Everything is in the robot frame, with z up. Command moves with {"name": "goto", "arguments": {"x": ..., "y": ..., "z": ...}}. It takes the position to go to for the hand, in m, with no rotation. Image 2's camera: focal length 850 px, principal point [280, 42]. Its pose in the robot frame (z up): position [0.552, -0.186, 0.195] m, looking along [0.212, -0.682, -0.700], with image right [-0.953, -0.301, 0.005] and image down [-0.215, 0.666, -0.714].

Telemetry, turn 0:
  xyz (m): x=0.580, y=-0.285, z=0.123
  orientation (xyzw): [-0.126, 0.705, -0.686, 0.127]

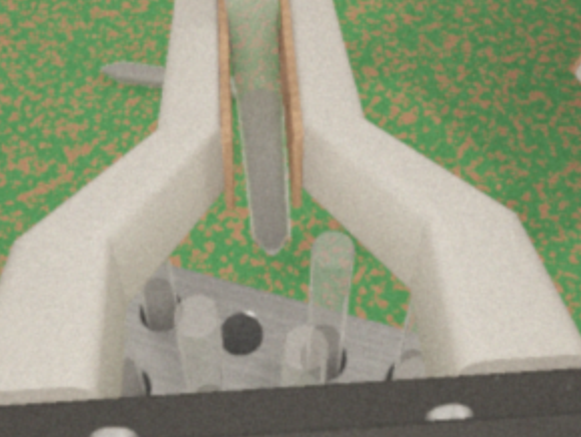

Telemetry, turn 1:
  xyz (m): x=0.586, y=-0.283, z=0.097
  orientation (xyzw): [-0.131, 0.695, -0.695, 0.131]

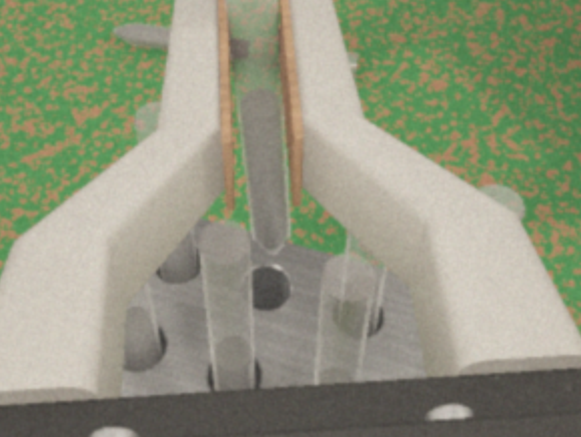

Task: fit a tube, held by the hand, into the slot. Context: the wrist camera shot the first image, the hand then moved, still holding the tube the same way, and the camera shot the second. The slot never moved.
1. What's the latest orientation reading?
[-0.131, 0.695, -0.695, 0.131]
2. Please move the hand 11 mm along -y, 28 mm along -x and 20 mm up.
{"name": "goto", "arguments": {"x": 0.558, "y": -0.294, "z": 0.117}}
